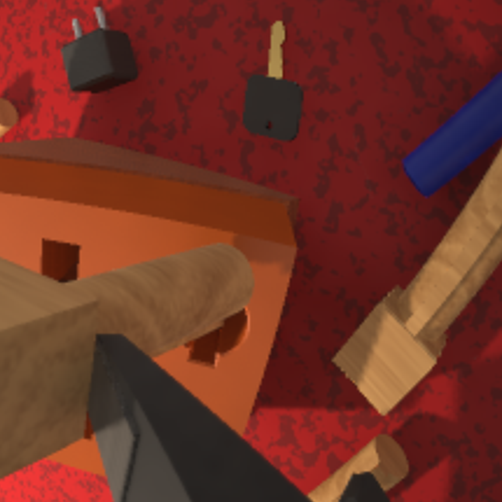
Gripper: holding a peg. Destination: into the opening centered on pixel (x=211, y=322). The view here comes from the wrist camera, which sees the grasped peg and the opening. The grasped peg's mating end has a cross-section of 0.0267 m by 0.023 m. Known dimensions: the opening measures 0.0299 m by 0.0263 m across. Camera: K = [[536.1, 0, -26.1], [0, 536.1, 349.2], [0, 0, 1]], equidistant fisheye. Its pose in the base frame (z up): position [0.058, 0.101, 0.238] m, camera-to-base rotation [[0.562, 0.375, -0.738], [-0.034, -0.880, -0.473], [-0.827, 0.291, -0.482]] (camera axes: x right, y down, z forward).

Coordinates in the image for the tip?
(222,279)
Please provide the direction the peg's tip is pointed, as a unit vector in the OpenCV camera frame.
[0.82, -0.27, 0.50]
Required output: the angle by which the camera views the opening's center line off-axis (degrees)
25
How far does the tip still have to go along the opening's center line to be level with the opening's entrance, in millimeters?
10.7 mm
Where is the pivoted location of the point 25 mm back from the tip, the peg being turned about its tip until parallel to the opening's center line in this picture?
(218,310)
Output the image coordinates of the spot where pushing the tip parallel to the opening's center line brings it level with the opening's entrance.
(224,268)
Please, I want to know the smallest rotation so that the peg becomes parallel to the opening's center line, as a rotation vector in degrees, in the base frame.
[3, 28, -1]
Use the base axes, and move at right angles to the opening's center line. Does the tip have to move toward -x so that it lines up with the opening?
yes
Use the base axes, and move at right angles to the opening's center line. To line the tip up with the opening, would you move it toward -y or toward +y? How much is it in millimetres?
20.8 mm -y
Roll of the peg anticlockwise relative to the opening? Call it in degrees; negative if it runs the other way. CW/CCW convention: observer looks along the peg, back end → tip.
2
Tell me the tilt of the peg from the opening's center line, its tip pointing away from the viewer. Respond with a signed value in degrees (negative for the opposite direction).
3
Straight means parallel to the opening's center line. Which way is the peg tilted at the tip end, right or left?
Right
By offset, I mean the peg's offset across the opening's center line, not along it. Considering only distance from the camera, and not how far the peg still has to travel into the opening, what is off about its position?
It is too close to the camera
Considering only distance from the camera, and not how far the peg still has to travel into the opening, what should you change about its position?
Move it farther from the camera
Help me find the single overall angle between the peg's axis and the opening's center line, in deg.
28
